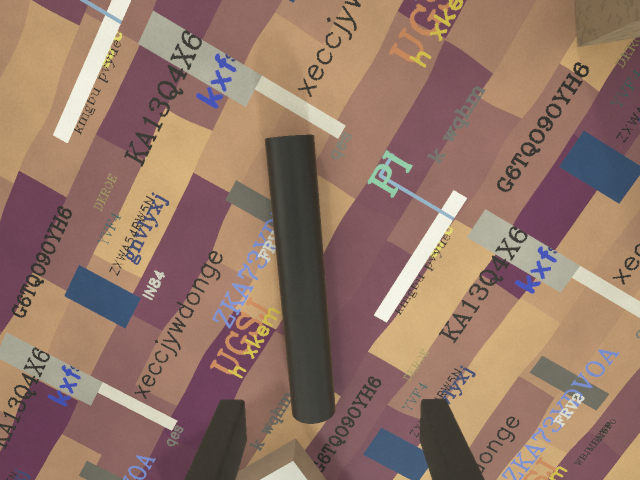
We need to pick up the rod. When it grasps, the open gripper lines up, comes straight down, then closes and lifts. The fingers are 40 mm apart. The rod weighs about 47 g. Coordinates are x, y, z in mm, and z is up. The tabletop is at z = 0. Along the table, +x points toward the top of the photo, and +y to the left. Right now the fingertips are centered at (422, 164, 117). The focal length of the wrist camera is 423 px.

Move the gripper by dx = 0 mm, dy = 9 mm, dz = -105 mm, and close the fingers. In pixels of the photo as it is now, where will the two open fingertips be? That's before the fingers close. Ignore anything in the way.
(271, 286) and (355, 285)

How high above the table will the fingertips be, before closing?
12 mm

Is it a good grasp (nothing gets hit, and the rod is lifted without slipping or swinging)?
Yes

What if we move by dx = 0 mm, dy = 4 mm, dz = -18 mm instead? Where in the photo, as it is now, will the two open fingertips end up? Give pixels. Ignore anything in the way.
(242, 380) and (389, 379)

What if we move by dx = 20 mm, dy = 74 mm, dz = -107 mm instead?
(134, 242) and (217, 241)

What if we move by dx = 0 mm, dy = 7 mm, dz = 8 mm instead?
(207, 443) and (395, 443)
